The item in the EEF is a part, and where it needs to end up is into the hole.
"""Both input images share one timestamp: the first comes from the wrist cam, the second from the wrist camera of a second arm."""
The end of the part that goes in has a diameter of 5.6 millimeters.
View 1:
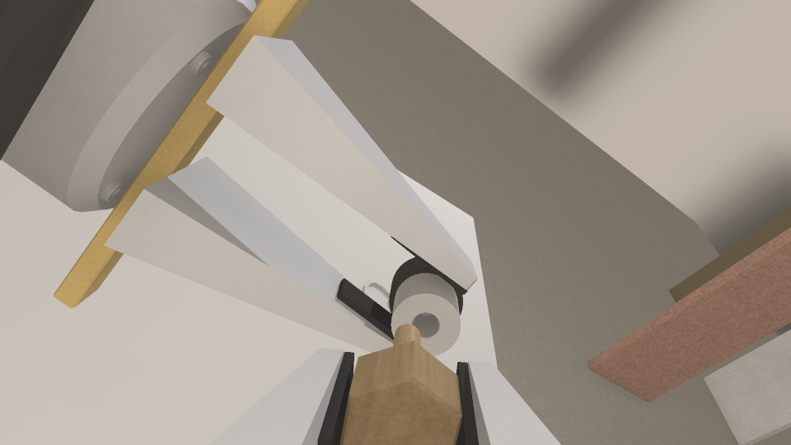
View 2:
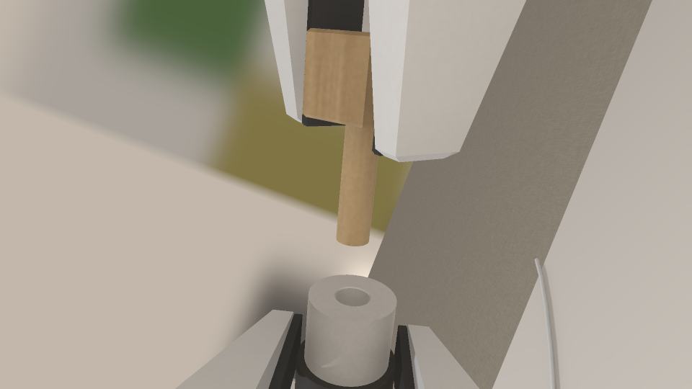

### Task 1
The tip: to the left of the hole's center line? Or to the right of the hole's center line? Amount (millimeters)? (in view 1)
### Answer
left, 4.0 mm
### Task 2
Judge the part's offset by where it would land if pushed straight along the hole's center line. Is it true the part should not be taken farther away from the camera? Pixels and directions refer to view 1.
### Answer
No
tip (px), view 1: (407, 335)
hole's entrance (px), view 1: (425, 325)
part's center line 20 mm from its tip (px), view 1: (403, 388)
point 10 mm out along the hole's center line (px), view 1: (425, 345)
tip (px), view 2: (352, 239)
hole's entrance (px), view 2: (352, 296)
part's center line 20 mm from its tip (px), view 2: (363, 121)
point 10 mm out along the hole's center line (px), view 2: (357, 248)
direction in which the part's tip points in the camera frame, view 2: [-0.08, 0.94, 0.32]
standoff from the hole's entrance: 14.4 mm
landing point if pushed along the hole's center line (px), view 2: (345, 312)
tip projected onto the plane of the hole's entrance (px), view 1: (409, 307)
